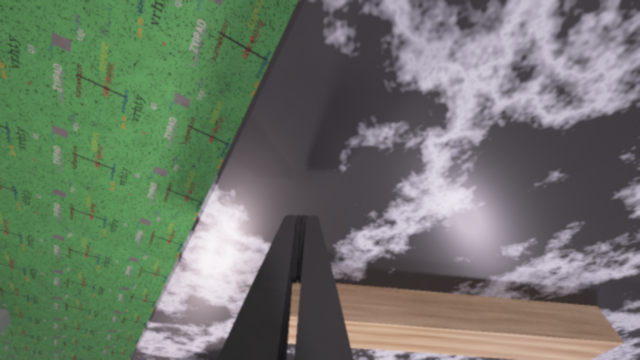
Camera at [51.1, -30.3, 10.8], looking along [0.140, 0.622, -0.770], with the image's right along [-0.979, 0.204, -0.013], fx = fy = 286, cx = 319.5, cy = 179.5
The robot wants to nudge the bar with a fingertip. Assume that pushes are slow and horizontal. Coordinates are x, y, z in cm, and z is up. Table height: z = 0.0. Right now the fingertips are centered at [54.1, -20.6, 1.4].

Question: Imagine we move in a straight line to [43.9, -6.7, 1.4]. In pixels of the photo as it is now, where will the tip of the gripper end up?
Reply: [483, 328]

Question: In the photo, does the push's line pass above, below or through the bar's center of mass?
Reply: Above it

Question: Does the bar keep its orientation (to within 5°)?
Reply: No.
